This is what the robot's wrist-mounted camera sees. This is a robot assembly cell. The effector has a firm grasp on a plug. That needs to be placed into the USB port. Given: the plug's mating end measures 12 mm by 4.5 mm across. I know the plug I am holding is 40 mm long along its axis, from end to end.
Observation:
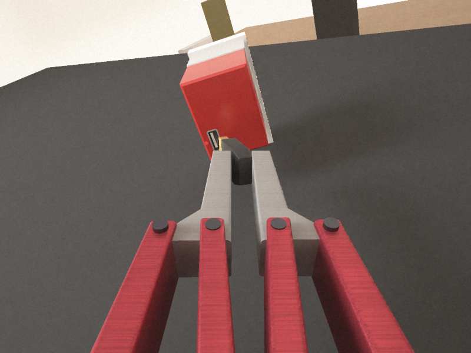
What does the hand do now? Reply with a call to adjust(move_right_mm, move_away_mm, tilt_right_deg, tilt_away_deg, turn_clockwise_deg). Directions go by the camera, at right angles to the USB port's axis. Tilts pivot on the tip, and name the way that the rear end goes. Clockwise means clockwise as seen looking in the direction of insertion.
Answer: adjust(-4.6, 3.7, -14, 15, -17)
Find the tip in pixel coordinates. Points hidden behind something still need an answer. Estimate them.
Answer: (223, 147)
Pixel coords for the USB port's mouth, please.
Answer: (215, 140)
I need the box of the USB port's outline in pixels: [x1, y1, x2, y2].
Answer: [207, 129, 222, 150]
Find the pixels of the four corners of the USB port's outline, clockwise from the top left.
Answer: (207, 132), (215, 129), (222, 148), (214, 150)
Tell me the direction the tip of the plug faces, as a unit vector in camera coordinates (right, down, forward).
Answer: [-0.27, -0.33, 0.91]
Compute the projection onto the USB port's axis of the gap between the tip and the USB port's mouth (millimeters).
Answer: 14.7 mm
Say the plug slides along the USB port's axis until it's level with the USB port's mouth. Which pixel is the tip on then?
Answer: (223, 135)
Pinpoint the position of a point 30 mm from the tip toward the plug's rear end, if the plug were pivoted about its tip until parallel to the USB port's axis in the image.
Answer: (221, 180)
